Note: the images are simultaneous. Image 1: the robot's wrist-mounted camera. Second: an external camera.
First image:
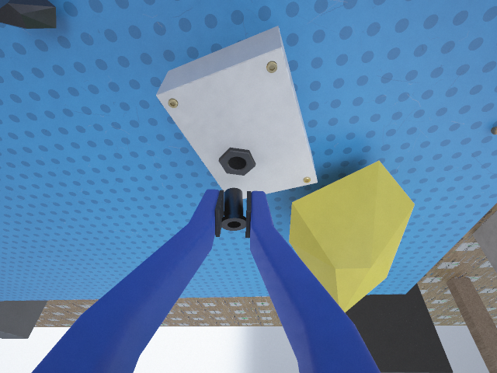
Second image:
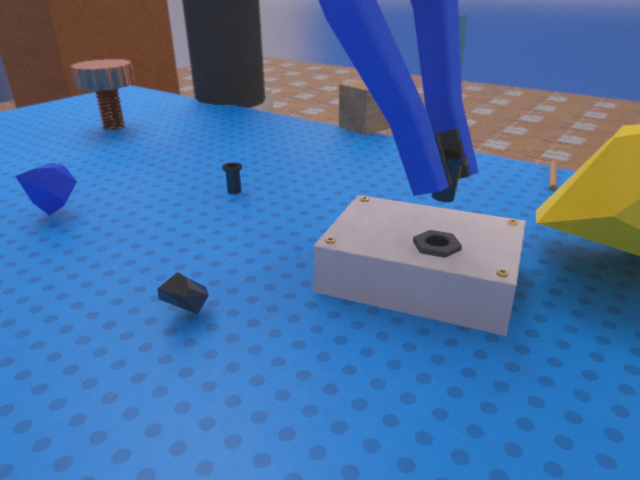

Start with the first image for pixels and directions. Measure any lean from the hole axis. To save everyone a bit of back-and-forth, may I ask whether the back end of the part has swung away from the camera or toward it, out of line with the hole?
Away
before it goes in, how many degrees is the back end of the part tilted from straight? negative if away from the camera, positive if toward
-3.9°
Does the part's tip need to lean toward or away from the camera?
It needs to lean away from the camera.
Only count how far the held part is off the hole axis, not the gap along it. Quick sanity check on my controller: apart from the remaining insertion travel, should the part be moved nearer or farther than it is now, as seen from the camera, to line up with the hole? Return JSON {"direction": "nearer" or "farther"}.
{"direction": "nearer"}
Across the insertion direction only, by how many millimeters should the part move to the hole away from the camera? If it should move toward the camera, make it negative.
-0.8 mm
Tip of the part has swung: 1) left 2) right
1
